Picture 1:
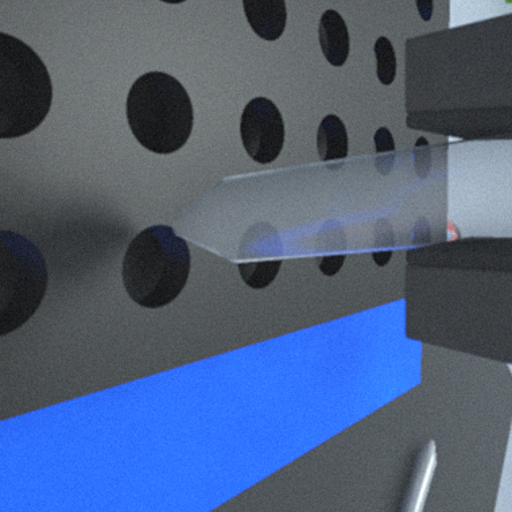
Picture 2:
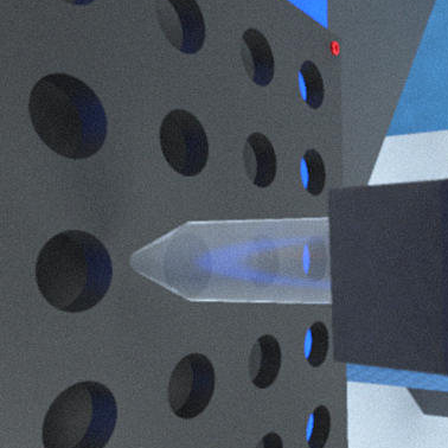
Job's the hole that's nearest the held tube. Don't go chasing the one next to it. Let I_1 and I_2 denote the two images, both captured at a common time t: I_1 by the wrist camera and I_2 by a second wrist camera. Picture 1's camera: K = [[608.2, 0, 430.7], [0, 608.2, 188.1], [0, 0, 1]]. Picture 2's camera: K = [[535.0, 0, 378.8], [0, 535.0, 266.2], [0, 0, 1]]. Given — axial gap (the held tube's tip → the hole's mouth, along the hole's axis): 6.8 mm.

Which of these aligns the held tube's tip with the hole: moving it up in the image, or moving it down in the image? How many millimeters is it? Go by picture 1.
down, 7.4 mm

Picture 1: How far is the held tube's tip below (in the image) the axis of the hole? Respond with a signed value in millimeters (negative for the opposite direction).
-7.4

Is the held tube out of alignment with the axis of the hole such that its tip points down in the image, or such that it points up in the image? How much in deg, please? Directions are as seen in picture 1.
down, 7 deg

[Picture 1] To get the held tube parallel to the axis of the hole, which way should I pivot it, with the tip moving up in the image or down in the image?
up

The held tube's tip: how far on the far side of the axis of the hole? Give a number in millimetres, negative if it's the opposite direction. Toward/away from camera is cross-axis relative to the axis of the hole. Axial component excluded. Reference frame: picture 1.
-2.3
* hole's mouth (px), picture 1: [158, 266]
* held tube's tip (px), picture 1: [180, 226]
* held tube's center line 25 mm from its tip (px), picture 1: [296, 212]
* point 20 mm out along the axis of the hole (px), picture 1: [244, 272]
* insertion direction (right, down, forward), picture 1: [-0.91, 0.00, 0.41]
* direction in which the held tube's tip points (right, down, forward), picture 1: [-0.91, 0.11, 0.40]
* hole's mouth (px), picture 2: [76, 271]
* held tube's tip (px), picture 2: [137, 261]
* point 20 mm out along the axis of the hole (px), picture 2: [156, 271]
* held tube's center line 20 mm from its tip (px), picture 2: [227, 261]
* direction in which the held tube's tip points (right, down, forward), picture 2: [-0.95, 0.00, 0.31]
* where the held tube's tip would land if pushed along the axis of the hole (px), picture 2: [111, 261]
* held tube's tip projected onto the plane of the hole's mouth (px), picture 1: [152, 225]
